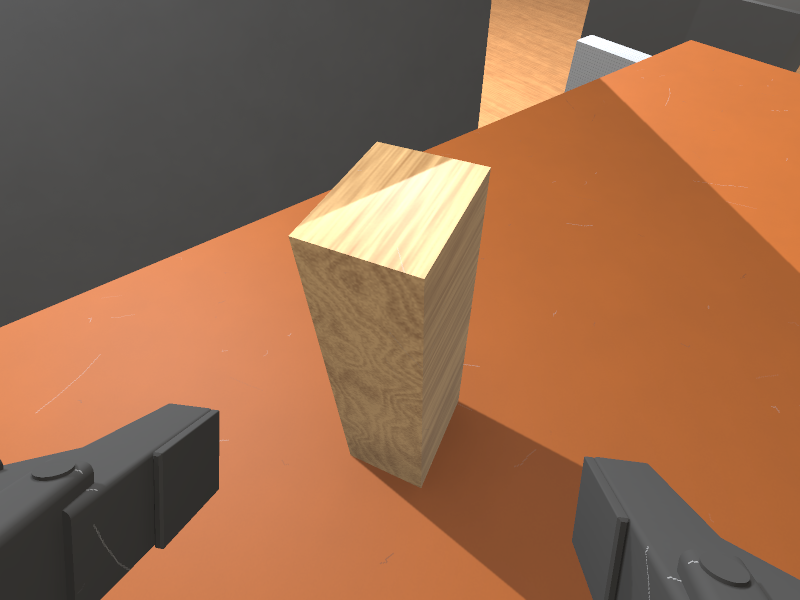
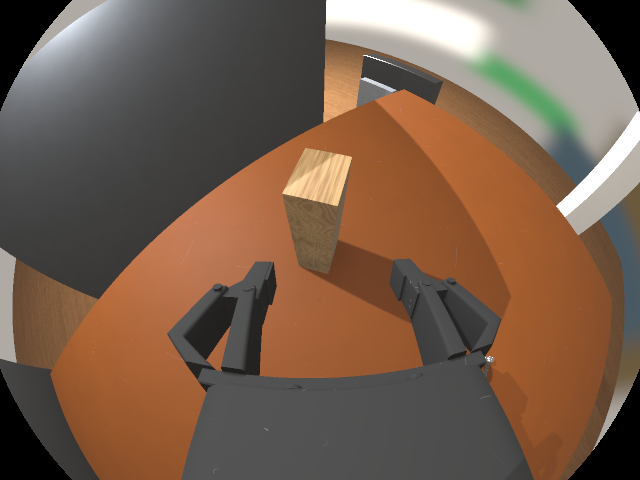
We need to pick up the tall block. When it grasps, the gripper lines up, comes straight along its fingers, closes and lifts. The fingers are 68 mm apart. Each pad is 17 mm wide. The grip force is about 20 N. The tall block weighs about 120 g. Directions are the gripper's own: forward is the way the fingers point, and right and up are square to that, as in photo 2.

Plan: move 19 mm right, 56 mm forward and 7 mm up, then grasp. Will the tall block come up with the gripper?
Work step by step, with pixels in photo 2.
Open fingertips: (310, 227) and (393, 227)
Their height above the table: 81 mm
Way in: a finger hits the tall block at (309, 225).
Answer: No

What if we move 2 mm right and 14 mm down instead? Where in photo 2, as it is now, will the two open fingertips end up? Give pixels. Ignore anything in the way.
(280, 293) and (390, 289)

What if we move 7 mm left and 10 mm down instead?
(265, 287) and (377, 285)
